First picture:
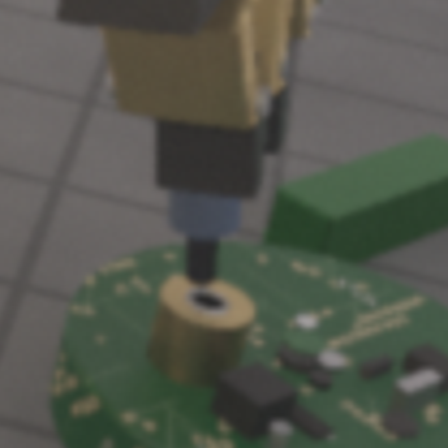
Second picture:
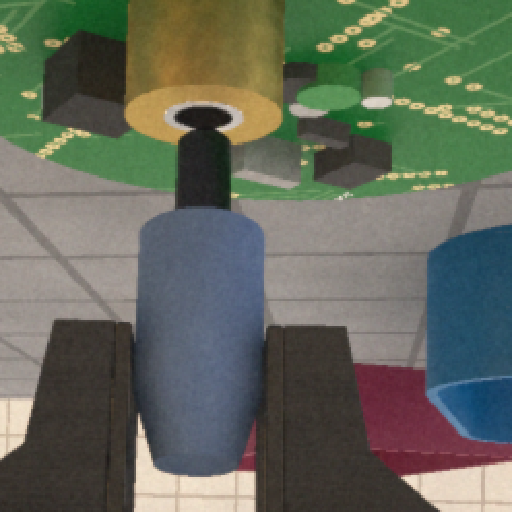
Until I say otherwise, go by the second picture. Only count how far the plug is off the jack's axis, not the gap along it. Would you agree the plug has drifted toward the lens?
Yes
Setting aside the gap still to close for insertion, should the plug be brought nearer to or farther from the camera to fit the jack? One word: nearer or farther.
farther
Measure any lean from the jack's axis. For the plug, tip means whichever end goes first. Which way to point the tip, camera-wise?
Toward the camera.
